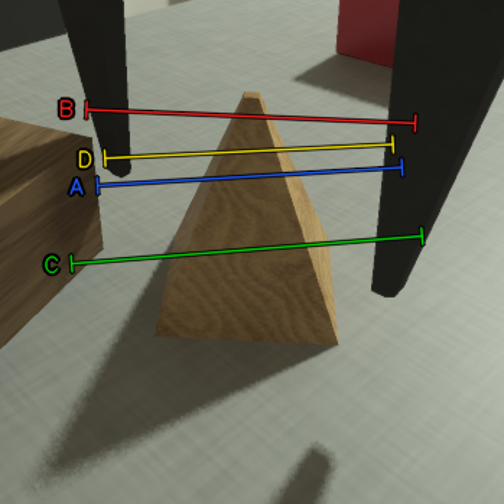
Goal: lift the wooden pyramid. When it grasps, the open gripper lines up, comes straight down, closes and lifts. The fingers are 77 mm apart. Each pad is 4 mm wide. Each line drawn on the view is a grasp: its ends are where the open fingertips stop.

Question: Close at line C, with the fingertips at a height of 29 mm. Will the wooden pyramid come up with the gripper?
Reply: No
